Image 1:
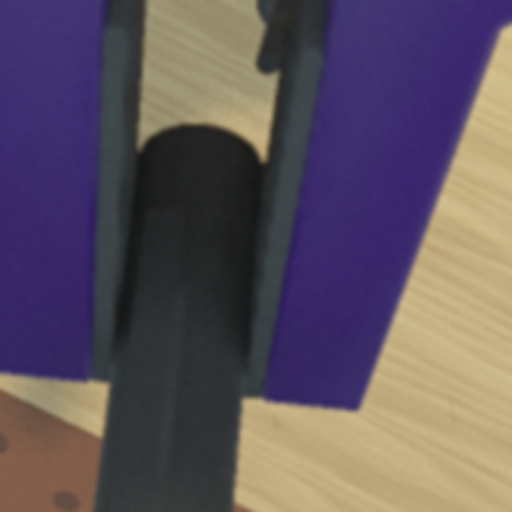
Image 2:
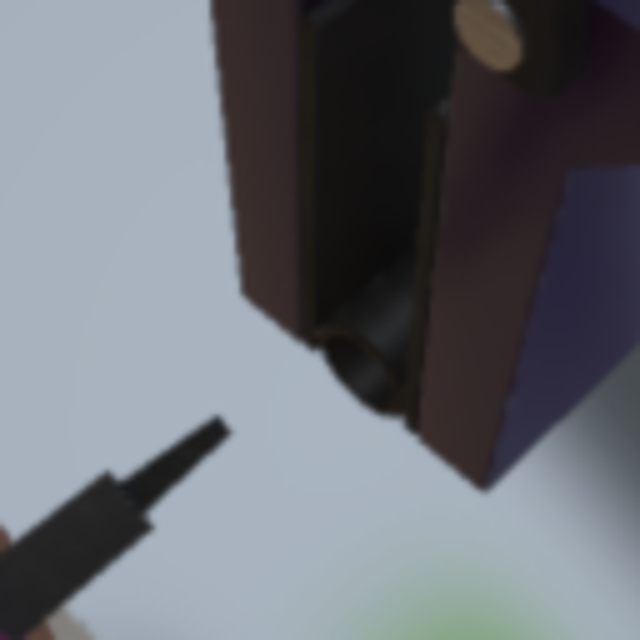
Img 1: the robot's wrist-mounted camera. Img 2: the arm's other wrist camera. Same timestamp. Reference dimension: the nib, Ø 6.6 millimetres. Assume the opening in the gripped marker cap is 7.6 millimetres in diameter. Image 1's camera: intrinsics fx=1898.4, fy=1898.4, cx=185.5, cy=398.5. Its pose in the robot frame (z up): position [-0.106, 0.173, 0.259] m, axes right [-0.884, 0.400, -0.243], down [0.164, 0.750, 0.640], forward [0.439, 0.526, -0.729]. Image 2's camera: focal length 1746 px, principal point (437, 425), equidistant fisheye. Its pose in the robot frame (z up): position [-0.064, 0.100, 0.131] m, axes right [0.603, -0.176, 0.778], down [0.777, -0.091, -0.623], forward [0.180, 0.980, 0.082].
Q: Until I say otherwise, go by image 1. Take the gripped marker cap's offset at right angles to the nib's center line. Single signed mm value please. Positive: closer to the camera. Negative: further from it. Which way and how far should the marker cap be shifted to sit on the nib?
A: 3
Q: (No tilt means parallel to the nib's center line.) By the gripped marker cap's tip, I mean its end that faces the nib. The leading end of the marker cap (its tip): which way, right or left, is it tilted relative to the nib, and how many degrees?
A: Left, 13.5°
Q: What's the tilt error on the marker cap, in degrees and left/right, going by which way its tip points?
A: 13.5° left
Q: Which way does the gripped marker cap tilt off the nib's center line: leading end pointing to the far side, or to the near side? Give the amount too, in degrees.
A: 14.7° to the near side
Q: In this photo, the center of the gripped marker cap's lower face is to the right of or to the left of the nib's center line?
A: Left
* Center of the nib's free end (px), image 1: (266, 64)
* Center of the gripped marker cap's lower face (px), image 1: (200, 160)
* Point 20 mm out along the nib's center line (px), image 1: (208, 206)
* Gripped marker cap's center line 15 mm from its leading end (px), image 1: (183, 323)
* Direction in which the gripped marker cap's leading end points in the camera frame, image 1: [0.09, -0.86, 0.51]
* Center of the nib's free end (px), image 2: (225, 423)
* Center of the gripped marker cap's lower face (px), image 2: (359, 372)
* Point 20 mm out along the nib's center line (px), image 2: (426, 264)
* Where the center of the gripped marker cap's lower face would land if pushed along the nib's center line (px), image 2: (252, 457)
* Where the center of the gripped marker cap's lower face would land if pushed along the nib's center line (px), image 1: (232, 87)
